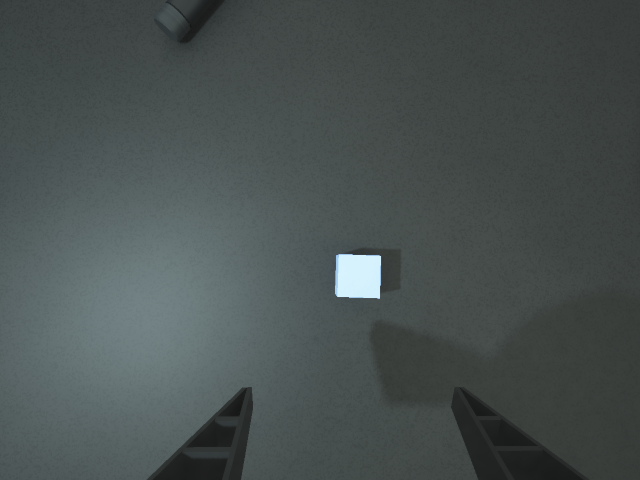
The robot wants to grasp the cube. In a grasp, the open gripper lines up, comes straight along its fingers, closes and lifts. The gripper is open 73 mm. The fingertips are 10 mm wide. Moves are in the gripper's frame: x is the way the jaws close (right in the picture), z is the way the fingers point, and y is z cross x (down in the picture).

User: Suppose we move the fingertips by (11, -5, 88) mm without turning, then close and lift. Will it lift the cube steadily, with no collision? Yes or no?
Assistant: Yes
